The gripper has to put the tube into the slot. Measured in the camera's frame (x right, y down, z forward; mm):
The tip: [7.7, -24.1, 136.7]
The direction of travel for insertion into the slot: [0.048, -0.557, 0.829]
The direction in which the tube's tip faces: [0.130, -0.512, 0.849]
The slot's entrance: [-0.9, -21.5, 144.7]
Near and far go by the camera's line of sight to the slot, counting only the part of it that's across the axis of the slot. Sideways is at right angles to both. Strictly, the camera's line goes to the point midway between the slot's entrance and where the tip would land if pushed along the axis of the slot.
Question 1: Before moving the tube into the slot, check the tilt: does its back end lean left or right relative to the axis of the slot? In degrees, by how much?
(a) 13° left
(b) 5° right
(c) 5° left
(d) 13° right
c
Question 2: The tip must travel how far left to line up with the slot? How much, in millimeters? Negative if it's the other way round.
8.5
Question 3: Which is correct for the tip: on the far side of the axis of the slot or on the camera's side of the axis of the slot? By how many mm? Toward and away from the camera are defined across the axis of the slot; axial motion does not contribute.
7.1 mm to the camera's side
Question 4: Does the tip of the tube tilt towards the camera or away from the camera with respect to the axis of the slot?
Away
